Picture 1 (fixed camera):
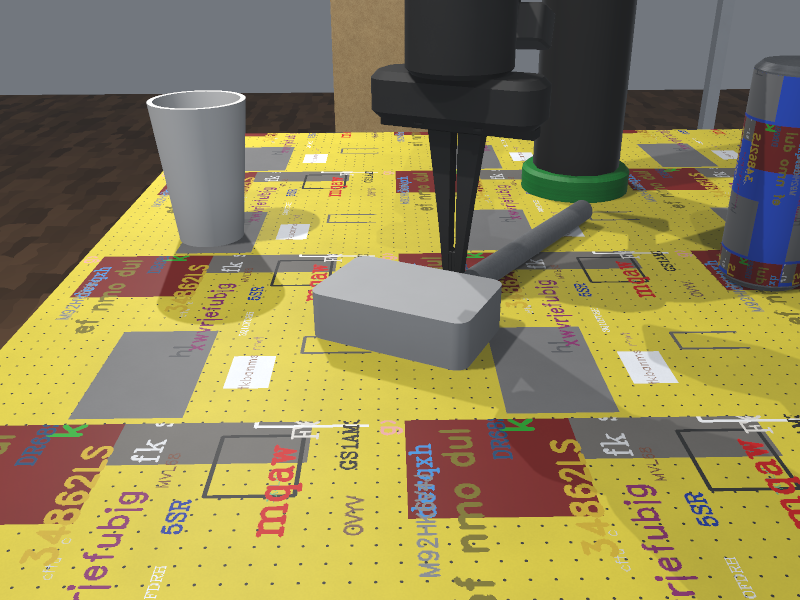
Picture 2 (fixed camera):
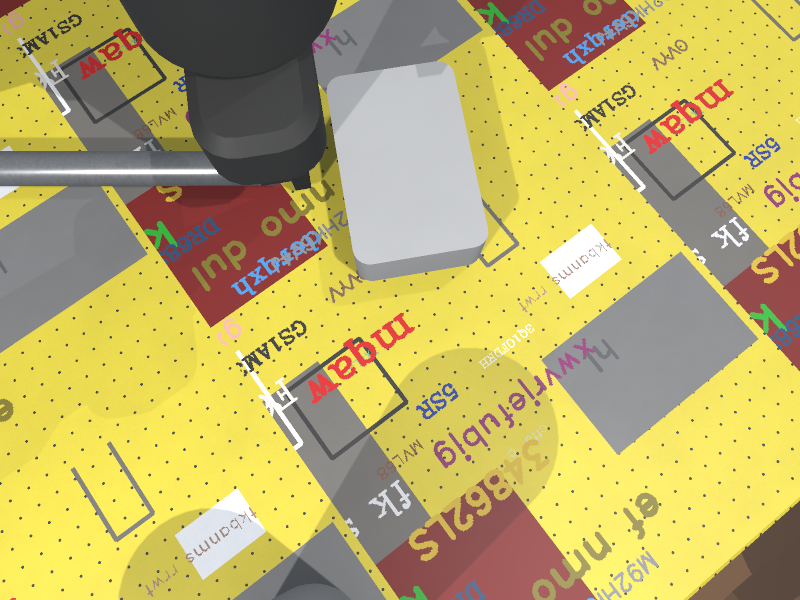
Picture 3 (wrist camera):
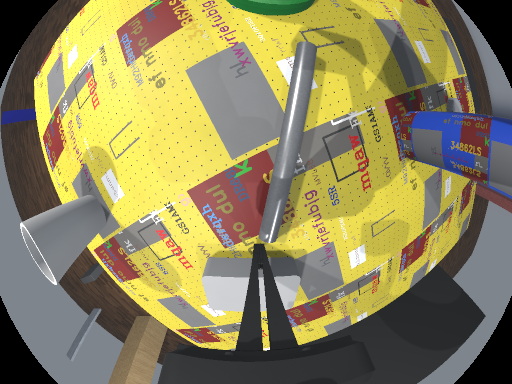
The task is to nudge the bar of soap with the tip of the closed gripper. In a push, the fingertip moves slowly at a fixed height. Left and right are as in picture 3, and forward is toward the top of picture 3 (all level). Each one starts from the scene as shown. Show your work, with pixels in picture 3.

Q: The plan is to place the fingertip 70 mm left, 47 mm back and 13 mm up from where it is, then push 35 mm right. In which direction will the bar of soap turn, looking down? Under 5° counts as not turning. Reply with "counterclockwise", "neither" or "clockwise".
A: Center of mass: (251, 286)
Path: (192, 286) to (224, 288)
Looking along the push, its line passes 1 mm left of the center of mass.
That leaves almost no lever to turn it.
Answer: neither

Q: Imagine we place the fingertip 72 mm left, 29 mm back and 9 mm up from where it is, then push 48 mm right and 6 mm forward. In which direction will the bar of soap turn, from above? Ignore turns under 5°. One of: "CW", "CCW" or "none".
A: Center of mass: (251, 286)
Path: (187, 271) to (234, 270)
Looking along the push, its line passes 28 mm left of the center of mass.
Pushing on the left turns it clockwise.
Answer: CW

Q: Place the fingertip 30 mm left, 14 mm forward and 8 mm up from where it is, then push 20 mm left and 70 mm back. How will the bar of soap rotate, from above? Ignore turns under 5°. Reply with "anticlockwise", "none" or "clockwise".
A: Center of mass: (251, 286)
Path: (223, 239) to (212, 289)
Looking along the push, its line passes 39 mm right of the center of mass.
Pushing on the right turns it counterclockwise.
Answer: anticlockwise

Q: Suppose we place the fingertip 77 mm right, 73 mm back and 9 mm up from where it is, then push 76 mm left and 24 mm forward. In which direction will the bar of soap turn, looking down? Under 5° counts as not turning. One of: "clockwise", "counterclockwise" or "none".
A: Center of mass: (251, 286)
Path: (322, 293) to (260, 287)
Looking along the push, its line passes 2 mm right of the center of mass.
That leaves almost no lever to turn it.
Answer: none

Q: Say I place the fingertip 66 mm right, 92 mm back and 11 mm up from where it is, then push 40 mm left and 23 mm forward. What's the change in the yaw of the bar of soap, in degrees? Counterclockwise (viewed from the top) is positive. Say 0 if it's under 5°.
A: Center of mass: (251, 286)
Path: (311, 305) to (281, 298)
The line of the push goes through the center of mass.
That leaves almost no lever to turn it.
Answer: 0

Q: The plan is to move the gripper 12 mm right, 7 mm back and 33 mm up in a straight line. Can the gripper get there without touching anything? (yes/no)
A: Path of the gripper's tip: (258, 246) to (275, 277)
Height above the table: 5 mm to 38 mm
Nothing is in the way.
Answer: yes
